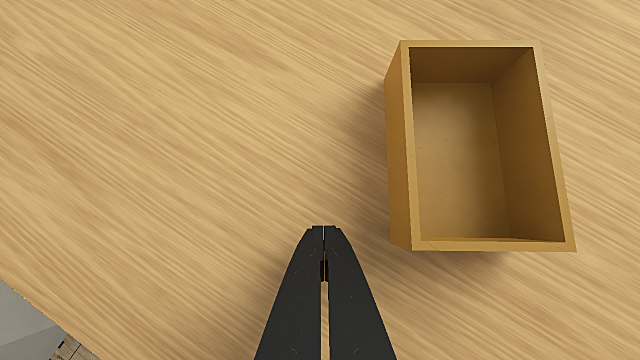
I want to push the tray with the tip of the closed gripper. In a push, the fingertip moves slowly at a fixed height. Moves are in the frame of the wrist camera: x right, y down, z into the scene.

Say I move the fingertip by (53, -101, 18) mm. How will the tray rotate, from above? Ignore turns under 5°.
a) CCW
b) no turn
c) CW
c
